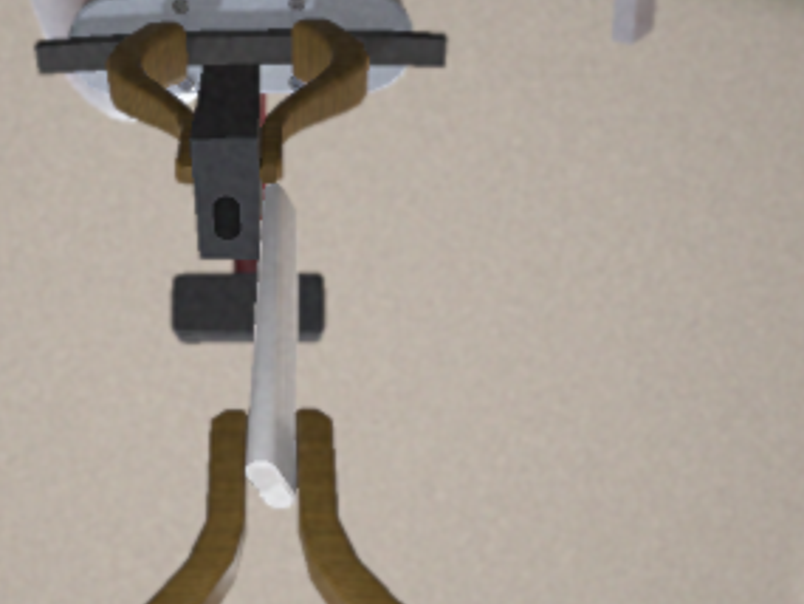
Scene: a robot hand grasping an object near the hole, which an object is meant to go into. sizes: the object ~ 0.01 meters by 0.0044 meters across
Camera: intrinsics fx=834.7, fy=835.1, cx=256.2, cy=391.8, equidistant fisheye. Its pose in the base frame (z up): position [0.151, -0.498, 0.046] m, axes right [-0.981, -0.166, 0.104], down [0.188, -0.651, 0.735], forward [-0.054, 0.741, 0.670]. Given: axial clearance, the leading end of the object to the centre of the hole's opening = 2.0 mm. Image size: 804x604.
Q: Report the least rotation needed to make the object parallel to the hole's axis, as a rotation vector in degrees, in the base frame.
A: [-4, -1, -1]
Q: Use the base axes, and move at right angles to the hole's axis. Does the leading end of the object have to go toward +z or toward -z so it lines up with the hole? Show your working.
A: Move to the right ≈ -11.1 mm, along [-0.98, -0.18, 0.13]
Move further from the camera ≈ 5.9 mm, along [0.12, 0.07, 0.99]
z: -11.1 × 0.13 + 5.9 × 0.99 = 4.4 mm
=> +z
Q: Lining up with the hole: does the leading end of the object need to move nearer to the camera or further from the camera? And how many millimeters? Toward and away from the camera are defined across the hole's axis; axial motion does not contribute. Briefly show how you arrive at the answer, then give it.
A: Tip at [280, 202], hole at [226, 218]
Gap along the axis ≈ 2.0 mm
Pushed straight in, it lands at [280, 196]
Its miss has a component of 23.4 px nearer to the camera
Scale that way ≈ 3.95 px/mm
Offset = 23.4 / 3.95 = 5.9 mm
=> 5.9 mm further
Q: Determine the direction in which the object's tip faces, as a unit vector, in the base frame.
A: [-0.20, 0.98, 0.02]
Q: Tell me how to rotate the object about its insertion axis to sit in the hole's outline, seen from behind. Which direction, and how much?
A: Clockwise, 27 degrees
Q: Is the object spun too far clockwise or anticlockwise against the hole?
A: anticlockwise
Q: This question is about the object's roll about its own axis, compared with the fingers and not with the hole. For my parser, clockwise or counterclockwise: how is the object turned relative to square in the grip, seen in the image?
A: counterclockwise
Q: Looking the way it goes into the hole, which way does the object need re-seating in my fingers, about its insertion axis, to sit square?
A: Clockwise
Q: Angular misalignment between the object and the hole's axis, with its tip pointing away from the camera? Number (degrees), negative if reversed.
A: 4
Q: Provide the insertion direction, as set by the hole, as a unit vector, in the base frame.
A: [-0.19, 0.98, -0.05]
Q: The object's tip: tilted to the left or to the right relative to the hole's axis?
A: right
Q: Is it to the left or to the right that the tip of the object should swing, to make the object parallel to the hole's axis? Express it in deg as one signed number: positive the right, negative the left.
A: -2
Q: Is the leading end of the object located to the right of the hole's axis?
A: yes
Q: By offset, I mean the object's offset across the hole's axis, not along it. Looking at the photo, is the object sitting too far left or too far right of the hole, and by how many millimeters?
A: Too far right, 11.1 mm
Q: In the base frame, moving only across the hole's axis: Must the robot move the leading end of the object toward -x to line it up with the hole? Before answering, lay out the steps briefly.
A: Move to the right ≈ -11.1 mm, along [-0.98, -0.18, 0.13]
Move further from the camera ≈ 5.9 mm, along [0.12, 0.07, 0.99]
x: -11.1 × -0.98 + 5.9 × 0.12 = 11.6 mm
=> no
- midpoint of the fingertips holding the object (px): [271, 418]
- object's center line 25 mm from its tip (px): [278, 266]
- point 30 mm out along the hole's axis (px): [220, 307]
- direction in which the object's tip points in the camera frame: [0.04, -0.66, 0.75]
